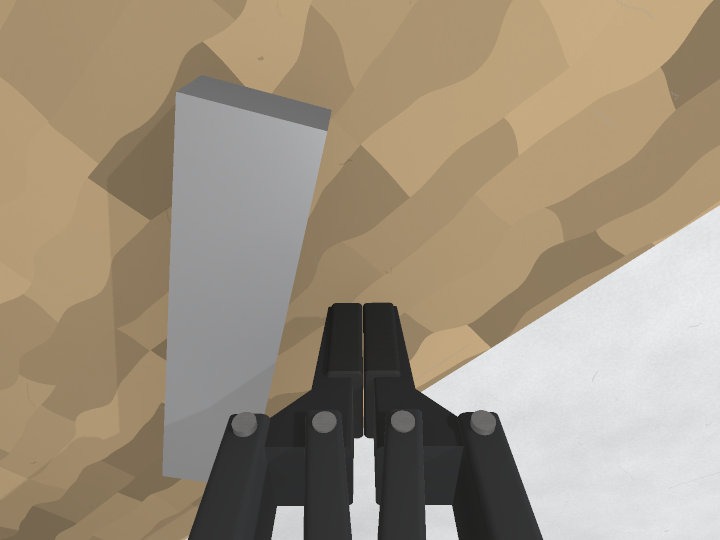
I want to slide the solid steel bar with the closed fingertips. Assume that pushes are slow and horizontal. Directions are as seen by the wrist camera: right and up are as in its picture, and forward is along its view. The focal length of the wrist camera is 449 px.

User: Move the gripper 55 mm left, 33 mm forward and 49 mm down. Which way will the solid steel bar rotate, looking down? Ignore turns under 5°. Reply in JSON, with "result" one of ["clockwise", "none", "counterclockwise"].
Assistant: {"result": "clockwise"}

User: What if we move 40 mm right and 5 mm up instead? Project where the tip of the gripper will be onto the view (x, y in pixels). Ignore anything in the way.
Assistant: (509, 316)
